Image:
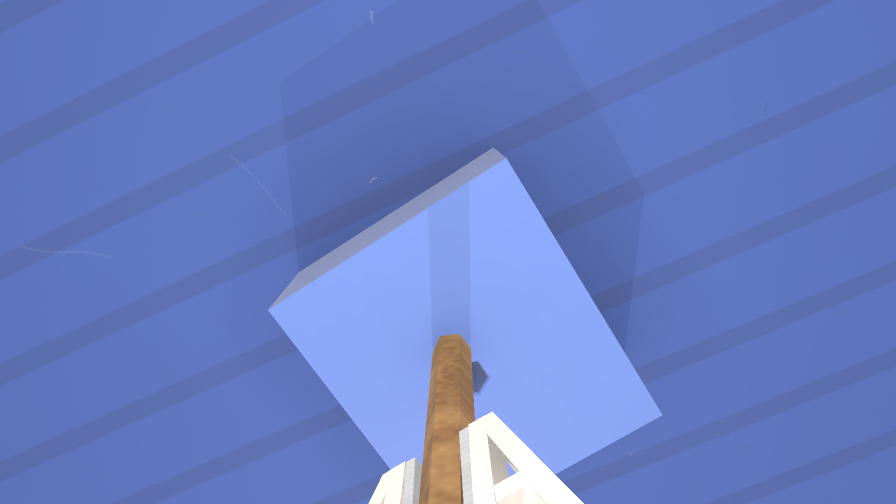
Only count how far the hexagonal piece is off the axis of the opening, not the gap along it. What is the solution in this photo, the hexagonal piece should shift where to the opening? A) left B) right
B
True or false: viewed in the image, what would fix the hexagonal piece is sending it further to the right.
True
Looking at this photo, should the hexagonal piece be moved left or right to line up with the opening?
It should be moved right.
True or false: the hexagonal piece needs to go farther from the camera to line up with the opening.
True
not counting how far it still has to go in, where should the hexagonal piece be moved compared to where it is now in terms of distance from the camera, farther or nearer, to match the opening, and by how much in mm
farther, 9 mm
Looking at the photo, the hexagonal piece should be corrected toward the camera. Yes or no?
No
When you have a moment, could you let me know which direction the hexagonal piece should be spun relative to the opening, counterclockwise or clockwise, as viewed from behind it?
Clockwise
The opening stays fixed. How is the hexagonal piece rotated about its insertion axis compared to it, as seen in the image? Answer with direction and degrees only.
counterclockwise 5 degrees
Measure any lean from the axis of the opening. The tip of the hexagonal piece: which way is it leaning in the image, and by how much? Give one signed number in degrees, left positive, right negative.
-2°
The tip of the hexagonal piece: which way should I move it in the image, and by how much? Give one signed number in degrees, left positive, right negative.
2°
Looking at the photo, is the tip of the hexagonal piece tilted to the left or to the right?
To the right.
